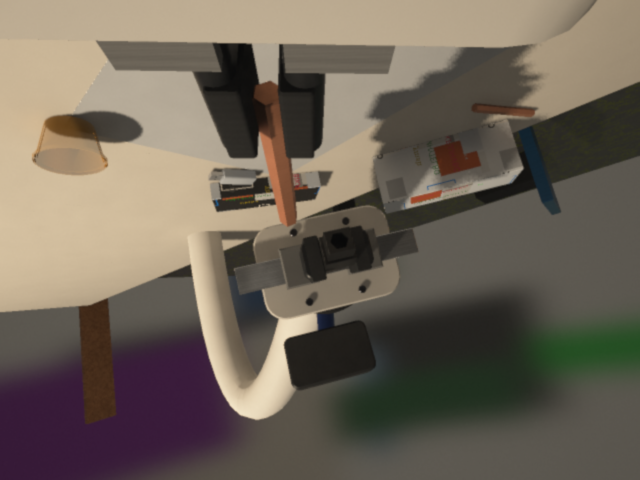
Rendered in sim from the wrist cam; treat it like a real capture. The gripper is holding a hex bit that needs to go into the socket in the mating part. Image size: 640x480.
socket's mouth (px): (339, 240)
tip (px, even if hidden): (288, 218)
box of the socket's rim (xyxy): [330, 232, 348, 248]
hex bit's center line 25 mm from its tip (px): (284, 194)
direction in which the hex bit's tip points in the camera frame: [-0.03, 0.31, 0.95]
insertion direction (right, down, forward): [-0.03, 0.31, 0.95]
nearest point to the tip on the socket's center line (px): (339, 239)
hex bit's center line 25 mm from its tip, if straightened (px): (284, 194)
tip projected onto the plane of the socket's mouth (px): (288, 219)

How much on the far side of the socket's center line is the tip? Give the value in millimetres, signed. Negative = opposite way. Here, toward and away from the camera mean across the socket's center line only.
+9

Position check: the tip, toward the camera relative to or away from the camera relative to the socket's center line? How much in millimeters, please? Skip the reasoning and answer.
9 mm away

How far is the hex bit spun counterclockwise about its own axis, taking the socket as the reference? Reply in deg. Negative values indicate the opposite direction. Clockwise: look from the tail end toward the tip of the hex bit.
+10

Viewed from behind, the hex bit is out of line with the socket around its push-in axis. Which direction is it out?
Counterclockwise
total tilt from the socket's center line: 0°
